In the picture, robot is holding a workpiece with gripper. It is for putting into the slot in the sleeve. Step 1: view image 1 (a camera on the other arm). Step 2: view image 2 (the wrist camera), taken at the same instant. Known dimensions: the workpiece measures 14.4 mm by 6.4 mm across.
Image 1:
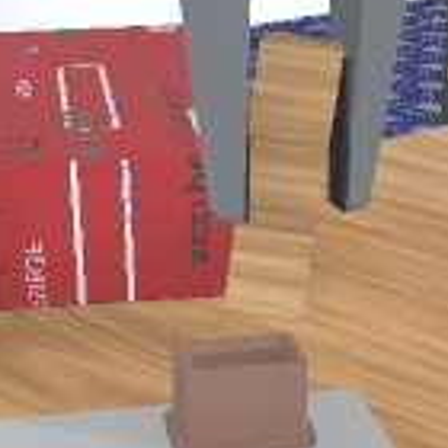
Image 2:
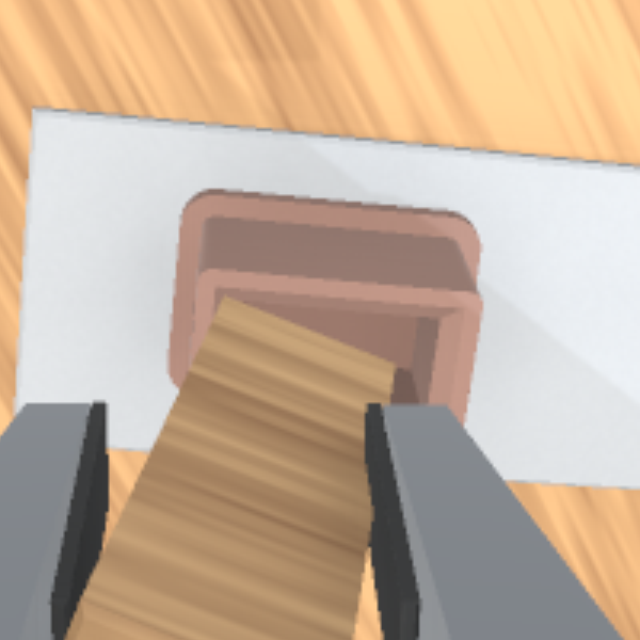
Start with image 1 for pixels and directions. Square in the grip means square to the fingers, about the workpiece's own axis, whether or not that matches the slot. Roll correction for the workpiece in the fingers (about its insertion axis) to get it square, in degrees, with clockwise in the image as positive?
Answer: -20°
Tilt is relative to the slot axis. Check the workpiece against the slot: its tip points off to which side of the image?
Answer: Left
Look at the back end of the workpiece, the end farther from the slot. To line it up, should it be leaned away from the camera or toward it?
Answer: Toward it
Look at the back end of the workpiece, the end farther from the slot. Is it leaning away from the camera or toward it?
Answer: Away
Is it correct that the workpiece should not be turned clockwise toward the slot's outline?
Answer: Yes
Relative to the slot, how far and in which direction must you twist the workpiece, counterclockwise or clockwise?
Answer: Twist it 15° counterclockwise.
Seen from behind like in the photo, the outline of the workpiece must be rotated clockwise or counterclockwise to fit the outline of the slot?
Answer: counterclockwise
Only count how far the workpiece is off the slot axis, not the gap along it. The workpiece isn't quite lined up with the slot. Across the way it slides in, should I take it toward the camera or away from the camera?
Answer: away
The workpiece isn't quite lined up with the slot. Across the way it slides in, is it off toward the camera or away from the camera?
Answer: toward
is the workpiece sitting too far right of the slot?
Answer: yes
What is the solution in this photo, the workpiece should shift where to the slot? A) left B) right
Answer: A
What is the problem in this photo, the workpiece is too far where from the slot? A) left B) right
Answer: B
